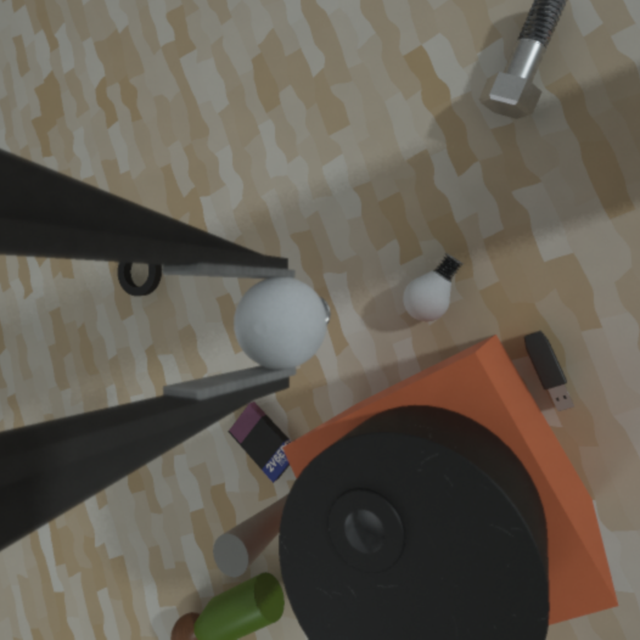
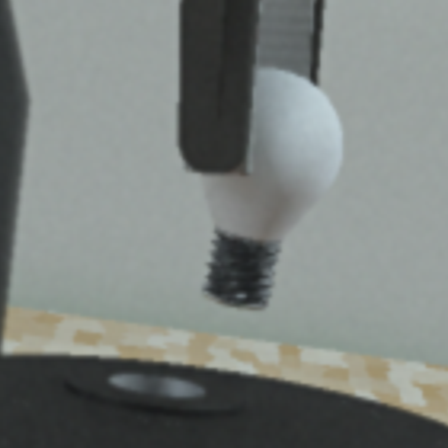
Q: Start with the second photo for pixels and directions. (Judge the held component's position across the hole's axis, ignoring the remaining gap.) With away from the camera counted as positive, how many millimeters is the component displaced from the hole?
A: 68 mm
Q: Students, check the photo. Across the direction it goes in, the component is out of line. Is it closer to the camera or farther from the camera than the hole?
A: Farther
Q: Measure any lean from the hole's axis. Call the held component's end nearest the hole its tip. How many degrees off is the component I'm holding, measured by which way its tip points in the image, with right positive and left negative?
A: -4°
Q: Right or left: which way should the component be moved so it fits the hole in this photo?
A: left
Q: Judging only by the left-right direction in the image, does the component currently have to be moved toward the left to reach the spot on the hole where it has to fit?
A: Yes
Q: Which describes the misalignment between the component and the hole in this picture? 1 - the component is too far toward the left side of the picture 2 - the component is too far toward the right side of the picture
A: 2
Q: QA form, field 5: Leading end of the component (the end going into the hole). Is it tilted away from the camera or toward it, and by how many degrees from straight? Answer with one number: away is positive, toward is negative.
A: 5°
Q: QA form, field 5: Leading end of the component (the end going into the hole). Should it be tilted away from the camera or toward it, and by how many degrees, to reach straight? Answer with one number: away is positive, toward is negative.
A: -5°
